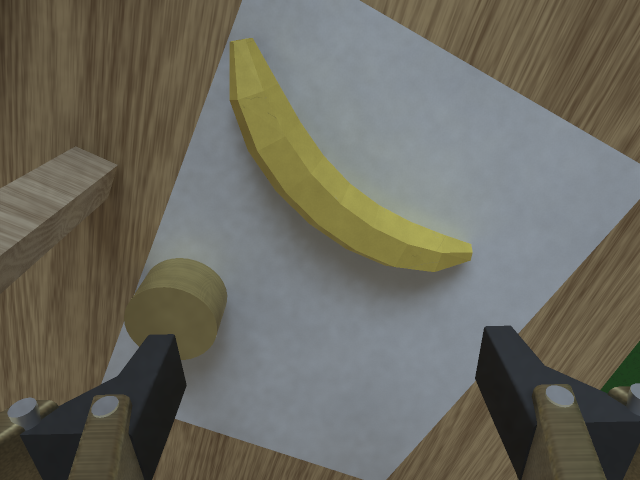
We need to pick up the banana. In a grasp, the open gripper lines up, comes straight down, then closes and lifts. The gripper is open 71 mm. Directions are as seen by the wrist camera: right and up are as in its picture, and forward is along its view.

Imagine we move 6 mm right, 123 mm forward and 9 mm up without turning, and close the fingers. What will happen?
A finger hits the banana on the way in.

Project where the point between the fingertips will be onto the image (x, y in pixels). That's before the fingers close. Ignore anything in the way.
(336, 276)

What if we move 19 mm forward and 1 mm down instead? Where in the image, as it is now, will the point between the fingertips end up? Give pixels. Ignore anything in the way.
(328, 343)

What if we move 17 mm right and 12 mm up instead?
(399, 305)

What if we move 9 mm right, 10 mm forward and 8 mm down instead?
(364, 377)

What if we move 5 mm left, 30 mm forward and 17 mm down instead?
(312, 385)
